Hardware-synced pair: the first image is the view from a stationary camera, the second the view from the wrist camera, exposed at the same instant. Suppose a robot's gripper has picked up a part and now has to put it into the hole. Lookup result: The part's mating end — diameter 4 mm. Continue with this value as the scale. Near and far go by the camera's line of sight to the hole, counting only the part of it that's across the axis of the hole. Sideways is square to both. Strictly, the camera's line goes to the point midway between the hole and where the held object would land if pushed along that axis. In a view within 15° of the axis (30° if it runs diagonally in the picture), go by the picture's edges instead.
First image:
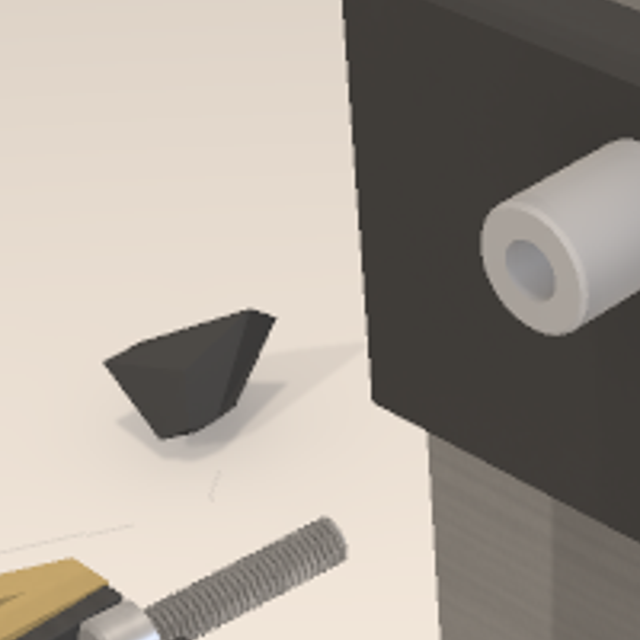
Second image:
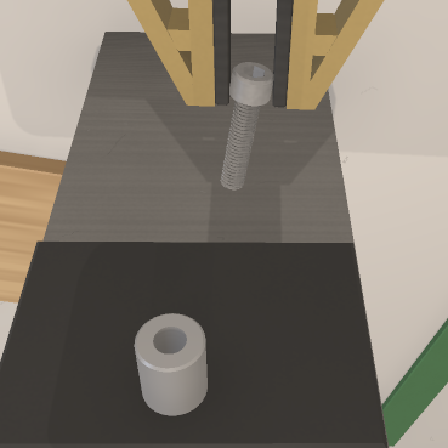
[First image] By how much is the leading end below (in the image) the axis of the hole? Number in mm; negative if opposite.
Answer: 9.6
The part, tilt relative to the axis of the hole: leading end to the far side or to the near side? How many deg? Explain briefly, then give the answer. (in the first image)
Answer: If it were straight, the part would be seen about 59° from end-on
It's seen about 67° from end-on
Its tail end leans 67 - 59 = 8° to the far side, so its leading end points to the near side
=> near side, 8°
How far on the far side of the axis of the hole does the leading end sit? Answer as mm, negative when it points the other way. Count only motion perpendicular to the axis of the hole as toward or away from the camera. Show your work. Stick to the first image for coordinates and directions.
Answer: The first image: leading end at [334, 538], hole at [530, 271]
The second image: leading end at [232, 182], hole at [170, 340]
Let g be the gap along the axis, d the offset away from the first image's camera, and s the offset downward in the first image
s ≈ 9.6 mm
In the first image it looks 23.6 mm out along the axis: 0.79 g + 0.61 d - 0.02 s = 23.6
In the second image it looks 12.8 mm across the axis (right is positive): 0.83 d - 0.56 s = 12.8
Solving: g = 13.2 mm, d = 21.9 mm
=> 21.9
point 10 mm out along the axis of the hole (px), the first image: [435, 326]
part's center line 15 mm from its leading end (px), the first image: [167, 625]
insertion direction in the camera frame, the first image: [0.64, -0.39, 0.66]
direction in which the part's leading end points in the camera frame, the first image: [0.75, -0.37, 0.55]
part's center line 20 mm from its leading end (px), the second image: [253, 77]
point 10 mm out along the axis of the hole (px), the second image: [165, 298]
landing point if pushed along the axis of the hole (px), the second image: [232, 238]
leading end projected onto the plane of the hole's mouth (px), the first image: [454, 462]
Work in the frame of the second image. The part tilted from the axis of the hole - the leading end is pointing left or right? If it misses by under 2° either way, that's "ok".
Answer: left
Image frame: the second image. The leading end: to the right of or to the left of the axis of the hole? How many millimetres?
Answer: right, 11.0 mm
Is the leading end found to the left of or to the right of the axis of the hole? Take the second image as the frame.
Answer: right
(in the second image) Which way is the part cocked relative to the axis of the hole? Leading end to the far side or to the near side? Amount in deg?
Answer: near side, 1°
